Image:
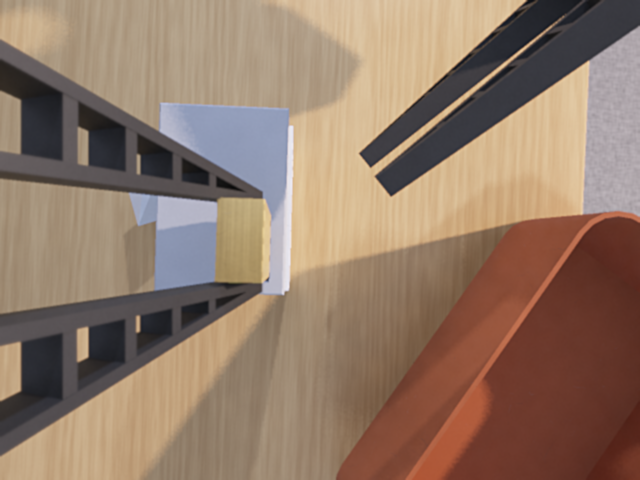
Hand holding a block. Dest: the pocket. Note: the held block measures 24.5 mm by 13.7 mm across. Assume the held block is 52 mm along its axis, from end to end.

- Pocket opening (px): [251, 251]
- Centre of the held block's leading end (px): [252, 245]
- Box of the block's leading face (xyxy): [234, 214, 270, 275]
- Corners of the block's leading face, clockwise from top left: [236, 214], [270, 215], [269, 275], [234, 275]
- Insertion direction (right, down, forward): [-0.06, 0.00, 1.00]
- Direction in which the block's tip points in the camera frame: [-0.07, 0.04, 1.00]

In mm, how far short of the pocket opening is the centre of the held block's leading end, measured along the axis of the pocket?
Hard to tell from nearly end-on: roughly 3 to 24 mm. A side view would help.
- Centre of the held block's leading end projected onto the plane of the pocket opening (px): [254, 245]
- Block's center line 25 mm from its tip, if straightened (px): [246, 245]

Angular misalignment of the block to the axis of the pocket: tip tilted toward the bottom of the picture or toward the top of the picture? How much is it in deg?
2° down

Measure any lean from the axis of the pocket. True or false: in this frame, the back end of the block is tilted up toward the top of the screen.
True

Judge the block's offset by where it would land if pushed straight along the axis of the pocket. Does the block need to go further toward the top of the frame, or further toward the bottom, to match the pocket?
Further toward the bottom
